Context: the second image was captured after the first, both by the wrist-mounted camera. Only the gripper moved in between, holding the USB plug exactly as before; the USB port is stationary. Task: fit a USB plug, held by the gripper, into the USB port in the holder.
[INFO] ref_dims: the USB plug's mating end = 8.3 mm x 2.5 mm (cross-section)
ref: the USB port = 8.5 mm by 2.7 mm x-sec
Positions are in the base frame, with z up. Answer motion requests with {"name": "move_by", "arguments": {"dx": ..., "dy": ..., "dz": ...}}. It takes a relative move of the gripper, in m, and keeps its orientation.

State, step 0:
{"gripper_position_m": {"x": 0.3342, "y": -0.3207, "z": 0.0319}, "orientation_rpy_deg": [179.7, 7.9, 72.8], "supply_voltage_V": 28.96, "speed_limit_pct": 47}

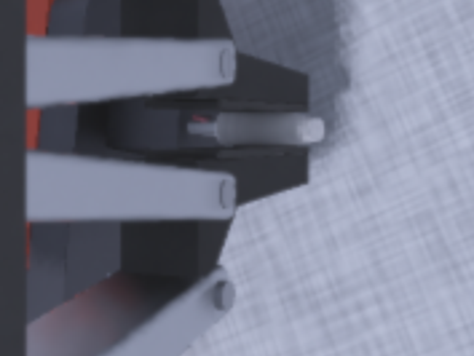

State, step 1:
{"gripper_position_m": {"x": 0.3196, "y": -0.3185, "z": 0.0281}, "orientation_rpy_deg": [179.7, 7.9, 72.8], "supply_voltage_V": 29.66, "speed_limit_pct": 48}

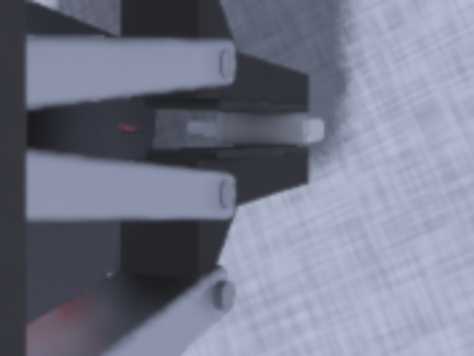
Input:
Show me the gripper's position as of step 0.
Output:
{"x": 0.3342, "y": -0.3207, "z": 0.0319}
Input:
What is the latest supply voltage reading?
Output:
29.66 V
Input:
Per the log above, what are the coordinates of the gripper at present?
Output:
{"x": 0.3196, "y": -0.3185, "z": 0.0281}
